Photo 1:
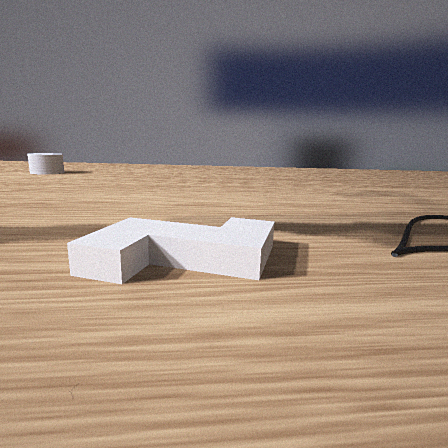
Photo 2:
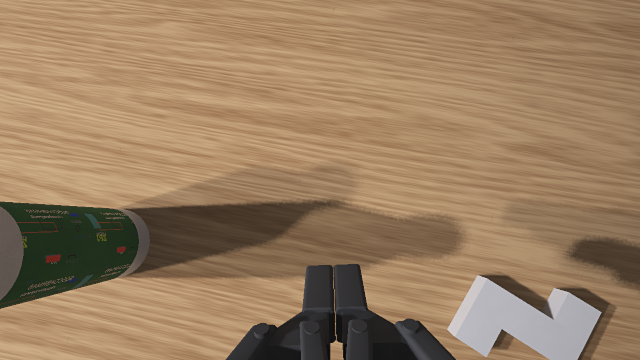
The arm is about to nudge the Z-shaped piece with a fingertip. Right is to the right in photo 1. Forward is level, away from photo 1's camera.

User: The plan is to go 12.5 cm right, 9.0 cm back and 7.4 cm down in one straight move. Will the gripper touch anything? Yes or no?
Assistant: No
